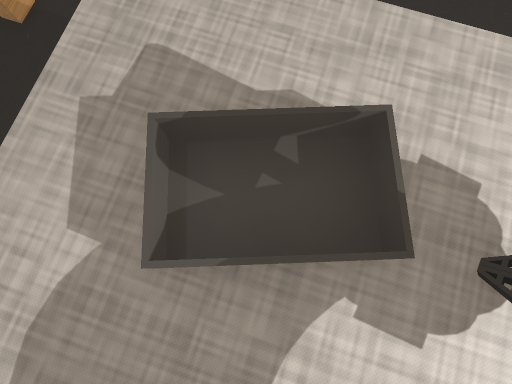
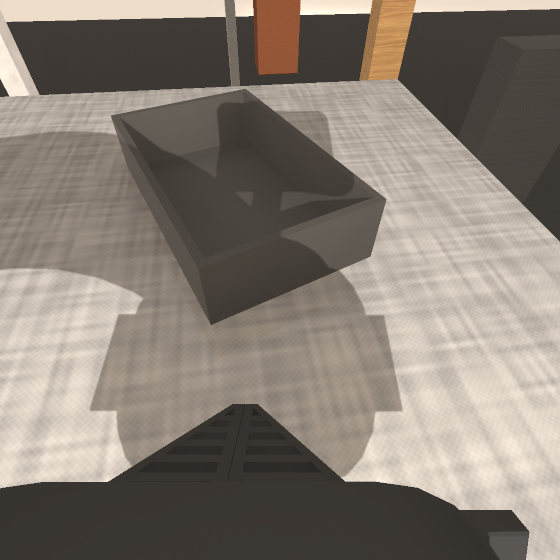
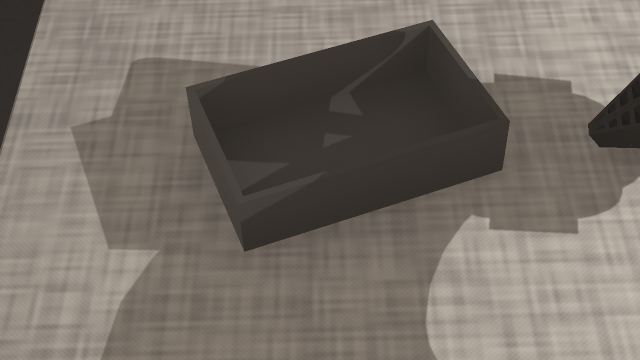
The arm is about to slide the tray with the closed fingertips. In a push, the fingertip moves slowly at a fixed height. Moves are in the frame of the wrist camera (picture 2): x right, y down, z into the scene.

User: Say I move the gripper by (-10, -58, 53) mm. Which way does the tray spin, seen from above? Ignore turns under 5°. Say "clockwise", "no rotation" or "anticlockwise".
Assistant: no rotation

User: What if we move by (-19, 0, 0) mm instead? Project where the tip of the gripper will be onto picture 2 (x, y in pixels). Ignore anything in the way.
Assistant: (187, 419)
